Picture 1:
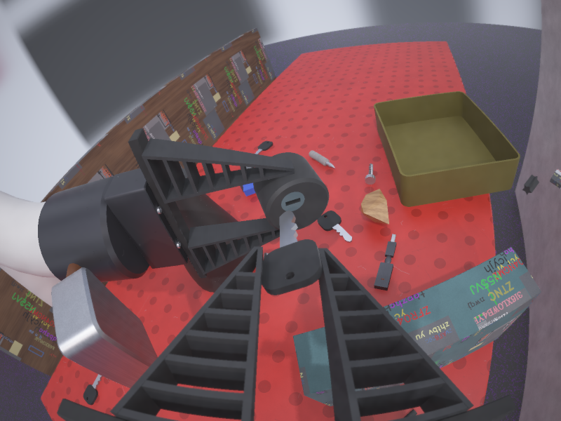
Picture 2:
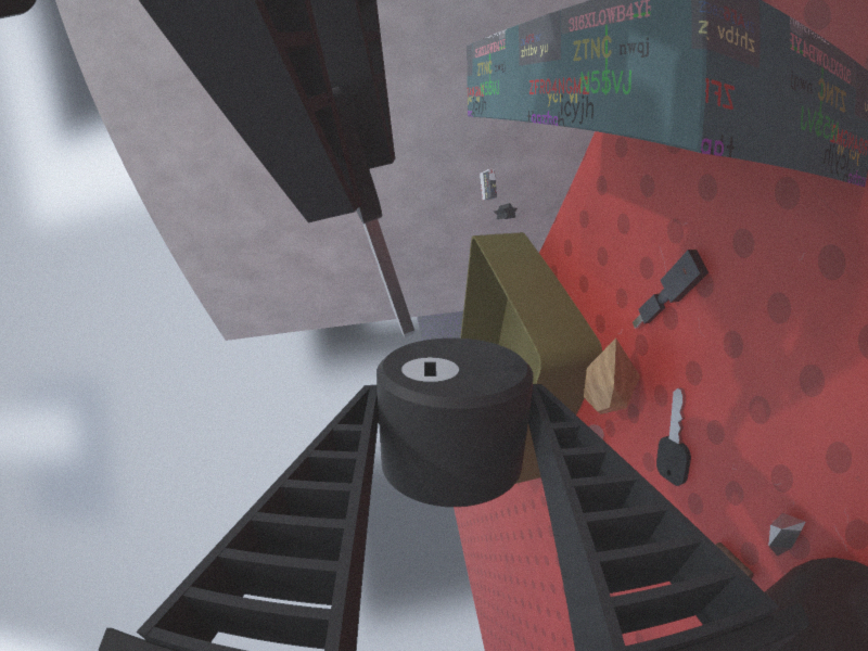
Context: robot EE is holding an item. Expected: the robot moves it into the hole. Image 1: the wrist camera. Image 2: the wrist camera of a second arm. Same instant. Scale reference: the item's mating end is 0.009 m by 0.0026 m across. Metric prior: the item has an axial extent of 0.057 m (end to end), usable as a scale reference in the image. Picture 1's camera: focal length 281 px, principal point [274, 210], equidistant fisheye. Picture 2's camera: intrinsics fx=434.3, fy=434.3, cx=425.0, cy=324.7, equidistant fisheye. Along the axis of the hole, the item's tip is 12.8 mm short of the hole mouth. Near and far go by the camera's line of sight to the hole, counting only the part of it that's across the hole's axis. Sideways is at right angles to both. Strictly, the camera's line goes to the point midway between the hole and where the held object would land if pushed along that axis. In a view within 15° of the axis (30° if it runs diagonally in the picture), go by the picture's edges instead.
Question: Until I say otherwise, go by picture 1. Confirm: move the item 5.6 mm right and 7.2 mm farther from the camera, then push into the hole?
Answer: No. Tilt the item's tail end 11.5 degrees right and 18.6 degrees farther from the camera, pivoting on its leading end. Roll it 14.9 degrees clockwise, as seen from its tail end. Then make that move, and slide it straight in.
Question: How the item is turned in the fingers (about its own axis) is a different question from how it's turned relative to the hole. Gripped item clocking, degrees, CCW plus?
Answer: +25.8°
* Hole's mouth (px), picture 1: [293, 201]
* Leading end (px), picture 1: [287, 212]
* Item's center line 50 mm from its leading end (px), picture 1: [291, 275]
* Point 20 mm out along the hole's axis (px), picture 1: [305, 224]
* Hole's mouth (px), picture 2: [430, 369]
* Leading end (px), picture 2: [407, 332]
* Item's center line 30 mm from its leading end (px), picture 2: [368, 216]
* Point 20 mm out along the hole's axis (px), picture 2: [430, 295]
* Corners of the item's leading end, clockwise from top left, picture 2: [401, 331], [411, 327], [414, 333], [404, 337]
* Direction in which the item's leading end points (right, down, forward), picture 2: [0.25, 0.79, 0.56]
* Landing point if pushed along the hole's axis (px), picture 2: [408, 381]
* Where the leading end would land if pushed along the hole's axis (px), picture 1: [280, 198]
